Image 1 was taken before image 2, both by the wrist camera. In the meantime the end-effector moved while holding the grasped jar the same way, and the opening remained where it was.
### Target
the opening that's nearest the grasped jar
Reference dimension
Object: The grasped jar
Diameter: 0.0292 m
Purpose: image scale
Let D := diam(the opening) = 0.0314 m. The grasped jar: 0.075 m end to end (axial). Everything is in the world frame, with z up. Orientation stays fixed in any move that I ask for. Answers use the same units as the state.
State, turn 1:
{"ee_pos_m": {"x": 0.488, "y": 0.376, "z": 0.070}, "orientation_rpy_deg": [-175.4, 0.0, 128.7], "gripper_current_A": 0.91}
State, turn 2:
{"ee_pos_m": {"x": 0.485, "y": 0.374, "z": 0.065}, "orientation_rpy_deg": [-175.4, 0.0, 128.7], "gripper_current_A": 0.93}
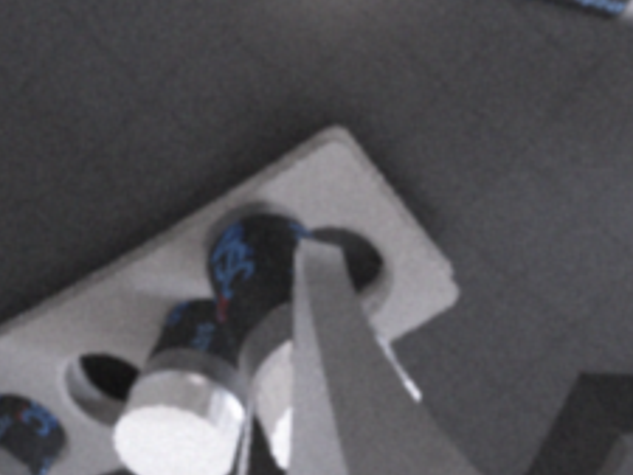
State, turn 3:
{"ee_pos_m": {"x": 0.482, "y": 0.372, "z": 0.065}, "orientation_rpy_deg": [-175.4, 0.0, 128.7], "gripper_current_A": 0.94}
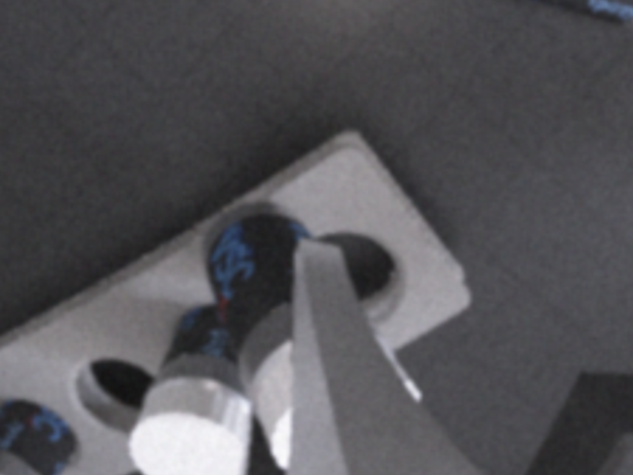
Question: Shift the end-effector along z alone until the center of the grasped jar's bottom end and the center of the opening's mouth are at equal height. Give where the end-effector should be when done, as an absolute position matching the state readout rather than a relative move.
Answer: {"x": 0.482, "y": 0.372, "z": 0.060}

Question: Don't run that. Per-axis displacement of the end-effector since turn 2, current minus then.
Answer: {"x": -0.003, "y": -0.002, "z": 0.000}

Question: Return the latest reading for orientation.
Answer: [-175.4, 0.0, 128.7]
